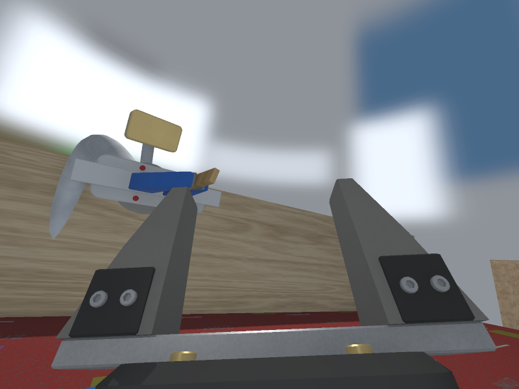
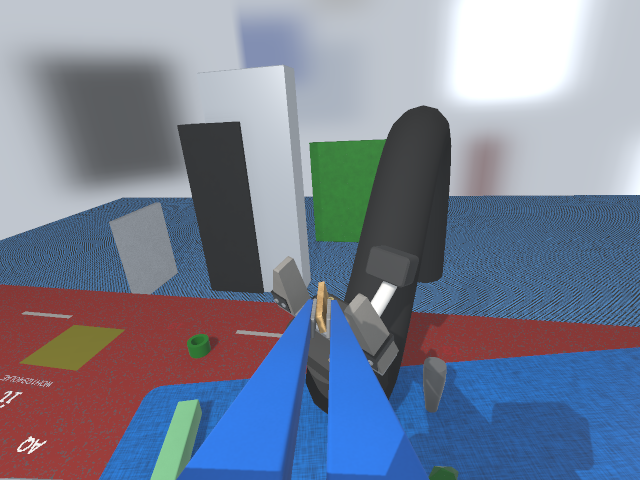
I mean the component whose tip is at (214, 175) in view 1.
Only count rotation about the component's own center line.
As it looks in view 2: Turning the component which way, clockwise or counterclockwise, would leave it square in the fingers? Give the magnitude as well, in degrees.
clockwise, 15.3 degrees
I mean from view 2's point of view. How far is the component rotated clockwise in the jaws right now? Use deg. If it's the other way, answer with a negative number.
-15.3
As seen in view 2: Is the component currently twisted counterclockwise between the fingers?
yes
